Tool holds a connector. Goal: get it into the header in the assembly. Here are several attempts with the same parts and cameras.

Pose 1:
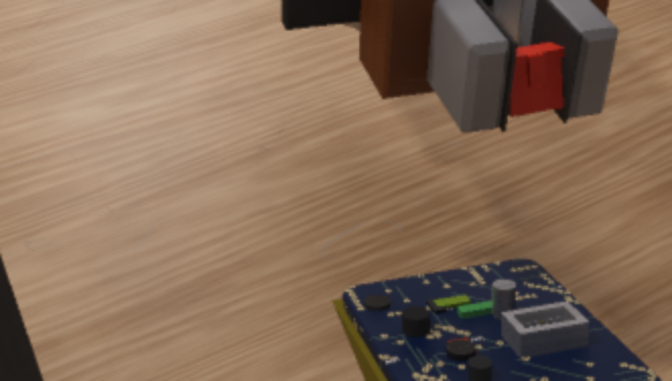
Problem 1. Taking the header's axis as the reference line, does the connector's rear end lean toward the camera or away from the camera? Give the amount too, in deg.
away, 1°
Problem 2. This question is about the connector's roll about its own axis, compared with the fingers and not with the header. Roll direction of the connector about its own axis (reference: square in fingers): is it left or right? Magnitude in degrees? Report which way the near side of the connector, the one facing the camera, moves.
0°
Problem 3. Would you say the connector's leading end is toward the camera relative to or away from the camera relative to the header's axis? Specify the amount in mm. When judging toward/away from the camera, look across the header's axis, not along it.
away, 3.0 mm
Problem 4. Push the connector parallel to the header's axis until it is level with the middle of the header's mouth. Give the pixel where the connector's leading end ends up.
(529, 310)

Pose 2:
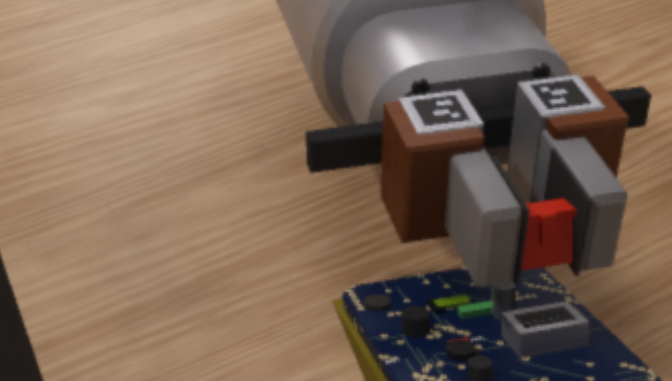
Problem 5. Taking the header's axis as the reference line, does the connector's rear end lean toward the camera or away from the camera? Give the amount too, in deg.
0°
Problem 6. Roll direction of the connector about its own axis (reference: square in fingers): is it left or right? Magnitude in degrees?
0°
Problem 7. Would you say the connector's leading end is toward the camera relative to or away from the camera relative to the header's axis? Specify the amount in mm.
away, 2.1 mm
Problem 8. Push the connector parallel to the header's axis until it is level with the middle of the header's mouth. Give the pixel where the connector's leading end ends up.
(540, 312)

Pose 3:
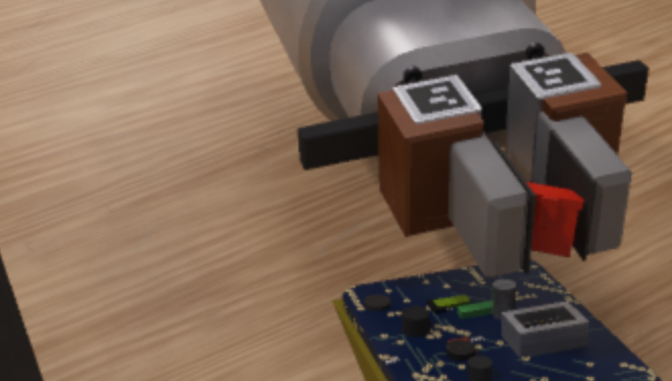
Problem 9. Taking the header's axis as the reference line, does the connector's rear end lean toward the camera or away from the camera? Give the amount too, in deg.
away, 4°
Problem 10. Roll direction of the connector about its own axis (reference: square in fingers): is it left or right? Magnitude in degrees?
left, 31°
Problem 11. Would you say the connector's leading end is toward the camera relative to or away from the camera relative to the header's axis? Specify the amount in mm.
toward, 4.7 mm
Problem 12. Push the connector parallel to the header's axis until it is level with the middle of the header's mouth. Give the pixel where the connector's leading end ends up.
(541, 326)

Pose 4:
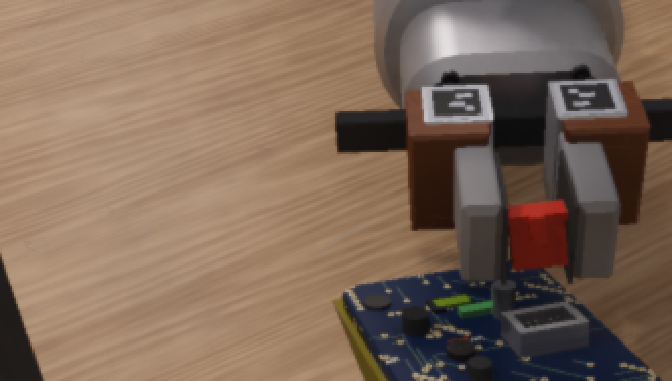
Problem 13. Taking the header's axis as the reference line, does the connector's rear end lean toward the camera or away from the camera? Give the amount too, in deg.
toward, 2°
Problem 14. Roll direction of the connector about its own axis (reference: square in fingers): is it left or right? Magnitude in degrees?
0°
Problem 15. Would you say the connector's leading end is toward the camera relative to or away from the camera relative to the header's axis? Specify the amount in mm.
toward, 1.3 mm
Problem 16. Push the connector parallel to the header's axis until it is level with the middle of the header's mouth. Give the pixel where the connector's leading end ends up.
(538, 319)

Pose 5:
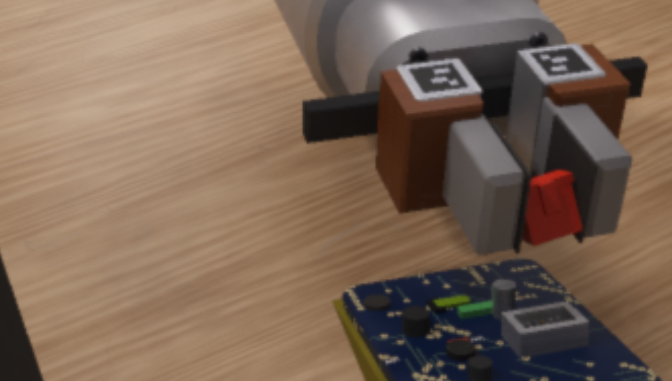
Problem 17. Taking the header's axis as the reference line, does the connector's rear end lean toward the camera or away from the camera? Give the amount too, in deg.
away, 8°
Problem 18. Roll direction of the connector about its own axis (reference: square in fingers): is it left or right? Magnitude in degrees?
left, 1°
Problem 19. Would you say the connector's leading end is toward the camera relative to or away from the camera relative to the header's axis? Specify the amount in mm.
away, 1.4 mm
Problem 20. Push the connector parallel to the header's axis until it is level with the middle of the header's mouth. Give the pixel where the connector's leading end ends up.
(551, 314)

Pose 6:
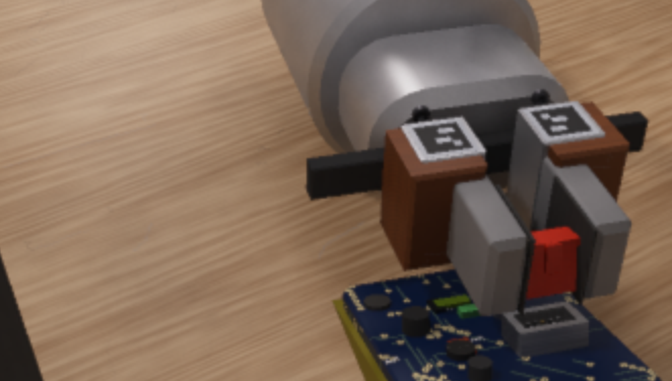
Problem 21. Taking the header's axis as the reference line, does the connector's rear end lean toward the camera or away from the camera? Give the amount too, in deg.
0°
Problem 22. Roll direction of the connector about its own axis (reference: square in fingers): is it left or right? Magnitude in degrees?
0°
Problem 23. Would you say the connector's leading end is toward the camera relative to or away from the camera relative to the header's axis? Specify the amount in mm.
0.0 mm
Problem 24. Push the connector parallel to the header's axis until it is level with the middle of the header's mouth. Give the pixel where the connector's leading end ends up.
(544, 317)

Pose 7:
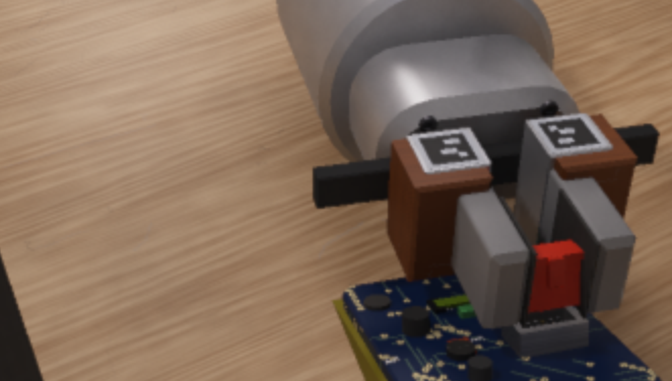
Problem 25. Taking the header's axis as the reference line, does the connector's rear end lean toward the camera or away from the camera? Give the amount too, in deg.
0°
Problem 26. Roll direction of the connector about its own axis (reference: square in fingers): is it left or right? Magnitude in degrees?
0°
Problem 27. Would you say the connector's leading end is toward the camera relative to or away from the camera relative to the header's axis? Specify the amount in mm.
toward, 1.8 mm
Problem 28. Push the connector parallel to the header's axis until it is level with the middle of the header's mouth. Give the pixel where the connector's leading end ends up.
(548, 320)
